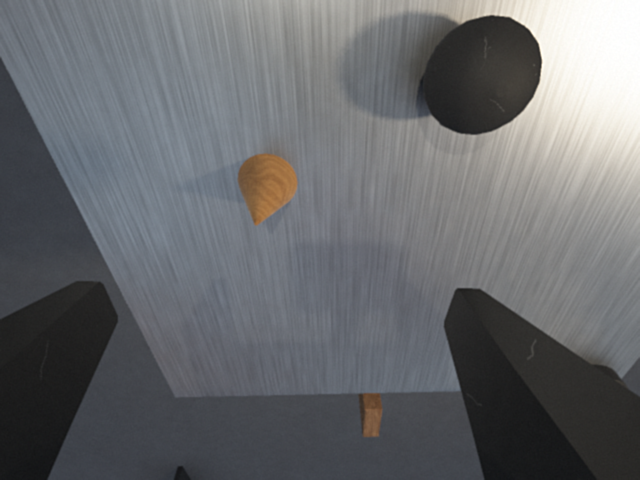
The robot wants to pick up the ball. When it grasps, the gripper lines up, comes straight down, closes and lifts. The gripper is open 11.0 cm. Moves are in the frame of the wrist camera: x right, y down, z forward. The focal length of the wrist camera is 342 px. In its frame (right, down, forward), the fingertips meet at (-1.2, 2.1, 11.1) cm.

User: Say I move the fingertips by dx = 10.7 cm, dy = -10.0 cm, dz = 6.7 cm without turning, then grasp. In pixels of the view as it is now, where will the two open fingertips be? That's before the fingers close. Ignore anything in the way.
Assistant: (395, 84) and (603, 90)

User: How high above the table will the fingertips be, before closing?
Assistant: 3.4 cm

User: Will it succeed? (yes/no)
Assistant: yes
